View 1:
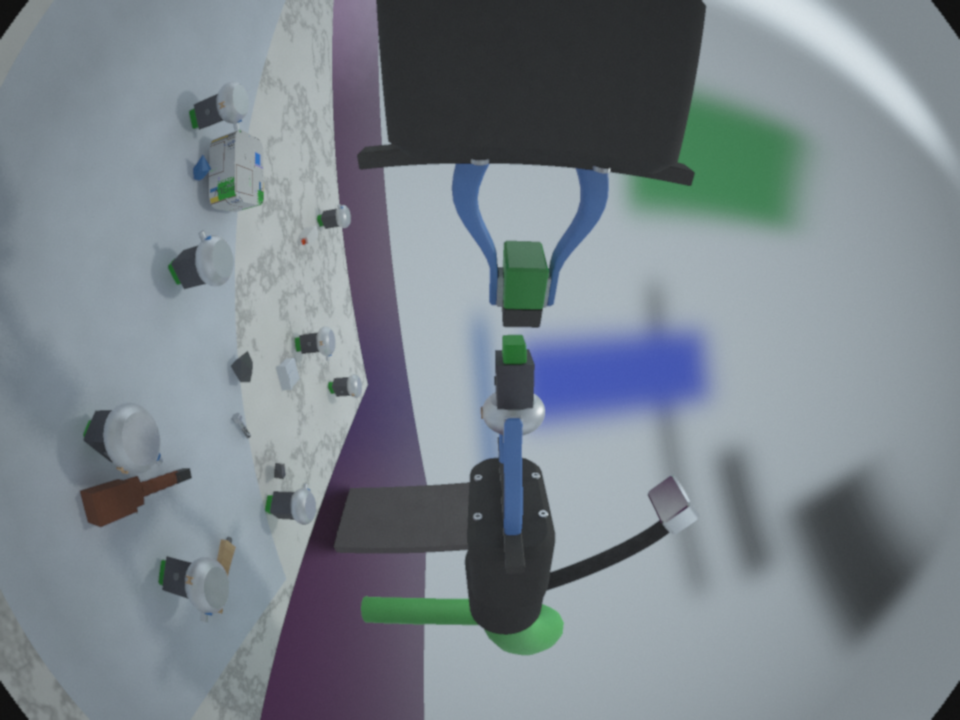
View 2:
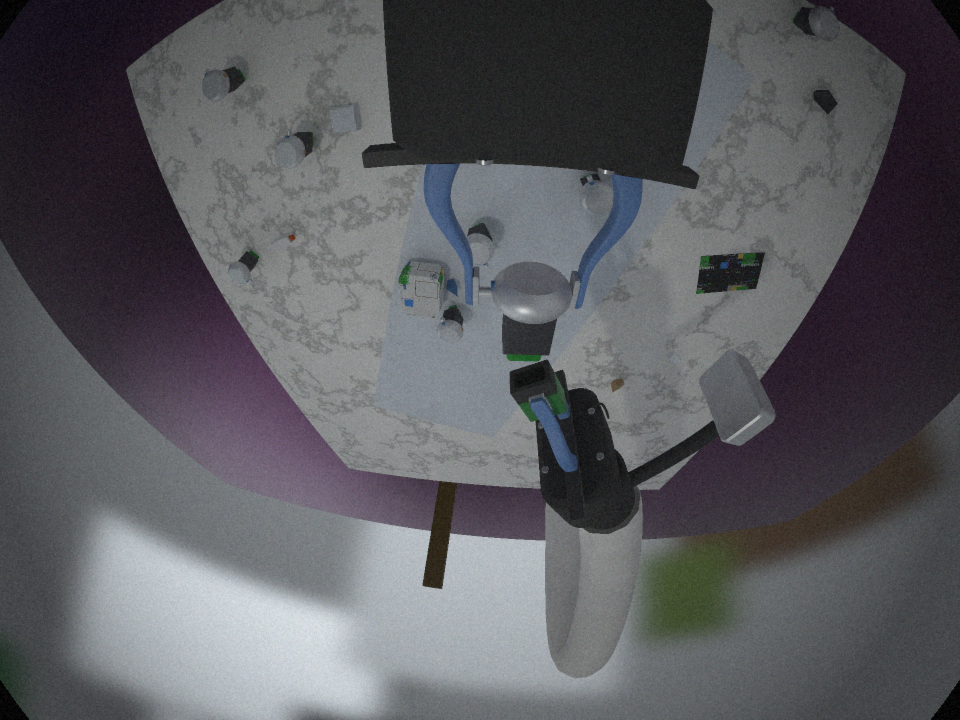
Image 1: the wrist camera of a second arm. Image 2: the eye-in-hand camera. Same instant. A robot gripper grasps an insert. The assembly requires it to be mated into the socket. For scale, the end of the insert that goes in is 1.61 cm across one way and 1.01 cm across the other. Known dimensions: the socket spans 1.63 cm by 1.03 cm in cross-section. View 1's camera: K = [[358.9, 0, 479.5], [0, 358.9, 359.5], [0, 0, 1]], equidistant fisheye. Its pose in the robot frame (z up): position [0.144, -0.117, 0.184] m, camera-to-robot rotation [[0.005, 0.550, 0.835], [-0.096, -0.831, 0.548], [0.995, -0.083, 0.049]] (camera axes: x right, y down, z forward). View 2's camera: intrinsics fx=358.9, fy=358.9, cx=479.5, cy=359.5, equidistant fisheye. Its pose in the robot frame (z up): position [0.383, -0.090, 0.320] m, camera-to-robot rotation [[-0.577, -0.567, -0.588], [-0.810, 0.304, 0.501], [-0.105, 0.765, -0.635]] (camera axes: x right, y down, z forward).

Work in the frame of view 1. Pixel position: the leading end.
(513, 339)
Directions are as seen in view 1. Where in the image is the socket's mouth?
(519, 310)
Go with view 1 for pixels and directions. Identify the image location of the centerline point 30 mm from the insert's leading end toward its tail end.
(513, 398)
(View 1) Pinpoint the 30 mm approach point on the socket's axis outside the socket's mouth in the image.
(514, 357)
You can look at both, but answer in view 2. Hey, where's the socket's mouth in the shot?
(529, 376)
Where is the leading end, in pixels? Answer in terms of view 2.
(523, 353)
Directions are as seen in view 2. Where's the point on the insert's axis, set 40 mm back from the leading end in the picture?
(532, 285)
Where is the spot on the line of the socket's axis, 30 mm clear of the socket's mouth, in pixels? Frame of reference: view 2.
(504, 336)
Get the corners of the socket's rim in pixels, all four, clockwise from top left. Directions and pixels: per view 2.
(513, 373), (543, 363), (545, 379), (514, 388)
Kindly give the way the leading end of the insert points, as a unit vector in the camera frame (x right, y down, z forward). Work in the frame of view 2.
[-0.01, 0.66, 0.75]
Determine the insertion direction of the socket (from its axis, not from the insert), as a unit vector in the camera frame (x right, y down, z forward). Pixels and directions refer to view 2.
[0.46, 0.62, 0.64]
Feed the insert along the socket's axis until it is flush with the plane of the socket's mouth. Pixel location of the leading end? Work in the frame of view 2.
(534, 372)
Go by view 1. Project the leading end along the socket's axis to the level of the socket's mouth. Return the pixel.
(516, 315)
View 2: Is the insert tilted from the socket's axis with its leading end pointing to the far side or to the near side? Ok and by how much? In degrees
Far side, 12.1 degrees
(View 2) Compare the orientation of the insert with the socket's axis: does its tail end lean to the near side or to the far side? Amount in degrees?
Near side, 12.1 degrees
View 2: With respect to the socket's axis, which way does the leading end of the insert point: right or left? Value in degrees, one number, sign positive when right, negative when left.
-25.4
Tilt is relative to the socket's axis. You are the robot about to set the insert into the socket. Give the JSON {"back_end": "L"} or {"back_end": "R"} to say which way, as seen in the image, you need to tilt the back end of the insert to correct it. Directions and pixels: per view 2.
{"back_end": "L"}
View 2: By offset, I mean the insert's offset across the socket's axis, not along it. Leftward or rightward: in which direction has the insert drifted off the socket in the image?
Rightward
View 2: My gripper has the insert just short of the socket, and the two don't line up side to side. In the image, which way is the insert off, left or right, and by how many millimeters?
Right, 3.3 mm
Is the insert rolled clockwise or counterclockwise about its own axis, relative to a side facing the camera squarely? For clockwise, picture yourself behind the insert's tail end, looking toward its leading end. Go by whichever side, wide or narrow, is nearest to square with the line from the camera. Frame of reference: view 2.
Counterclockwise
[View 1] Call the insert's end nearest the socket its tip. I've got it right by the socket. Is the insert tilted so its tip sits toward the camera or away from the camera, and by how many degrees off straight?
Tip away from the camera, 27.4°
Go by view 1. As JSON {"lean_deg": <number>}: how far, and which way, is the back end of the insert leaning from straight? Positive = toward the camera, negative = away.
{"lean_deg": 27.4}
